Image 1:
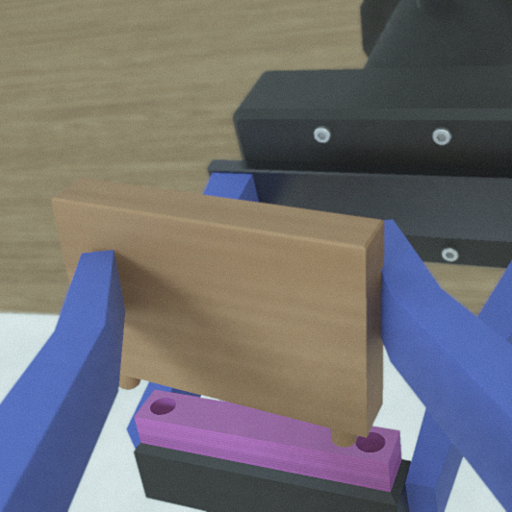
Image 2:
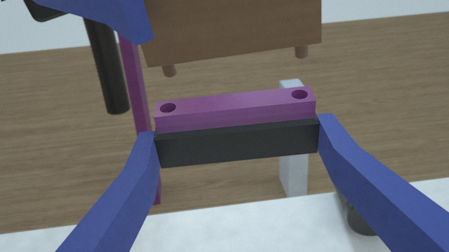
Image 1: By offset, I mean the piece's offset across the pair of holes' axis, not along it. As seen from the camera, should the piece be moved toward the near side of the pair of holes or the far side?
far

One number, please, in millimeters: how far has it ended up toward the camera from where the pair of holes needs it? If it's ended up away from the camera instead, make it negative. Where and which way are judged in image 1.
+5.8 mm

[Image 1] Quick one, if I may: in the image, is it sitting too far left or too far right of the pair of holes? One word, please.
left

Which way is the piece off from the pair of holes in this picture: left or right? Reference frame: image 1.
left

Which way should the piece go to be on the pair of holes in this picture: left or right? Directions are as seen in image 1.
right

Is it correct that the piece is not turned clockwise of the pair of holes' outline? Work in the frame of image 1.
No

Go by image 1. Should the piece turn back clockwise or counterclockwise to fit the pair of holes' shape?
counterclockwise

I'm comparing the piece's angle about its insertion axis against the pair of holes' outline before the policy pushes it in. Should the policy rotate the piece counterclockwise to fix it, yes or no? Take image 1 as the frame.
Yes.

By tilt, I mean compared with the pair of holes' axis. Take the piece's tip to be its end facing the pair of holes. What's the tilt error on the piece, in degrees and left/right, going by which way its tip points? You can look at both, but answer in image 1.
3° left

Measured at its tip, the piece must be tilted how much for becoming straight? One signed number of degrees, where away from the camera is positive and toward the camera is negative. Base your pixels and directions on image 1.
-2°

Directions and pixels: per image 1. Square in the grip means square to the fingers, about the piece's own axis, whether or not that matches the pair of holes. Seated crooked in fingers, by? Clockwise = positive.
+30°
